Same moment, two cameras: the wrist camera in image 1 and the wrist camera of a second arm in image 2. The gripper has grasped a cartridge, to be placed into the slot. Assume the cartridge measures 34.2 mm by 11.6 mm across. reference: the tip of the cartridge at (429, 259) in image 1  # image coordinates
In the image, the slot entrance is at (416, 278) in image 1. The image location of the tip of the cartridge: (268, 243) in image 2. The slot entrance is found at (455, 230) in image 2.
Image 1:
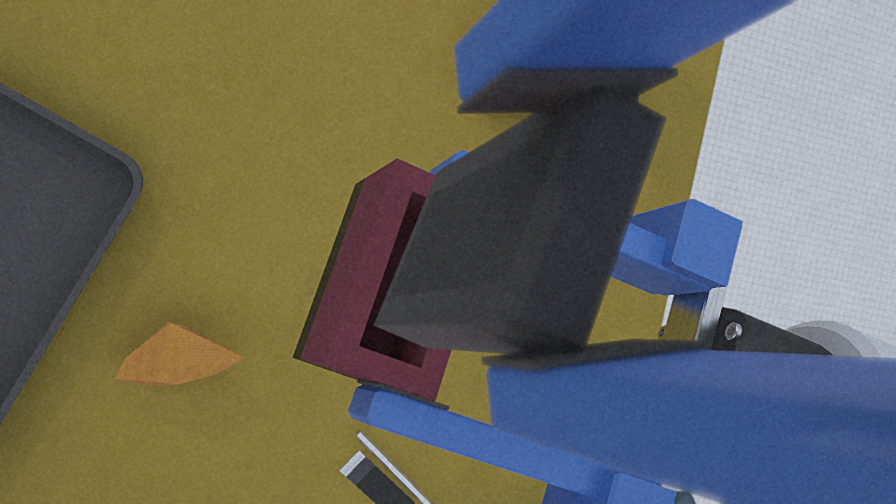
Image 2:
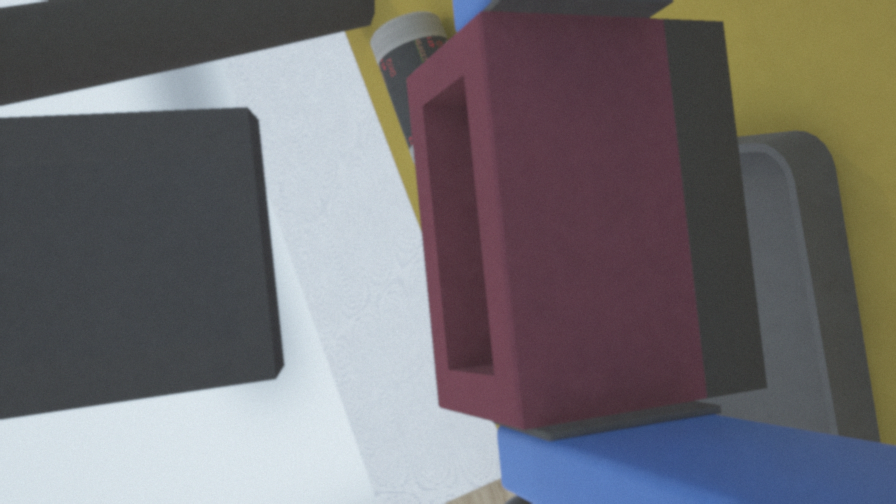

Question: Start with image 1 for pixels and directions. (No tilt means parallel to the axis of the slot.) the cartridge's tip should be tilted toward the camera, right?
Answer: yes
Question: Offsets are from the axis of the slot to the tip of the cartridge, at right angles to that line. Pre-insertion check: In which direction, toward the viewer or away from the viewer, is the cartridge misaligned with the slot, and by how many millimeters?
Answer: Toward the viewer, 5 mm
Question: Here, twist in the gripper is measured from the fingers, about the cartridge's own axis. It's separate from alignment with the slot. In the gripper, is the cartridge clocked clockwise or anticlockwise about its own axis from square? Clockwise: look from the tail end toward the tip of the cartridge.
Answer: Clockwise
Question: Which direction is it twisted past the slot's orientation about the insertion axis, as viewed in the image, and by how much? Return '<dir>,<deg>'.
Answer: clockwise,3
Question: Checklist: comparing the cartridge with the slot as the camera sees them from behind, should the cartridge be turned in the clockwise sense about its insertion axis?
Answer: No
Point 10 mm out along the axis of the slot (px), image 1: (431, 276)
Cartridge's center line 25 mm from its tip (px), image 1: (471, 247)
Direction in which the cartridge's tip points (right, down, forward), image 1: [-0.31, 0.09, 0.95]
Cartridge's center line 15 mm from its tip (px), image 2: (148, 255)
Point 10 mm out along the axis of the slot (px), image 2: (385, 235)
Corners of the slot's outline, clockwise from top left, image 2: (422, 105), (463, 74), (494, 376), (448, 369)
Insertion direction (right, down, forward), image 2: [0.93, -0.07, 0.37]
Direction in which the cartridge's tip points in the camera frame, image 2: [0.94, -0.10, 0.32]
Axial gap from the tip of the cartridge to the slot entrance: 24 mm
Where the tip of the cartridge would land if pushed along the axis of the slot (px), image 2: (438, 232)
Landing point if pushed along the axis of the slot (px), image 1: (393, 267)
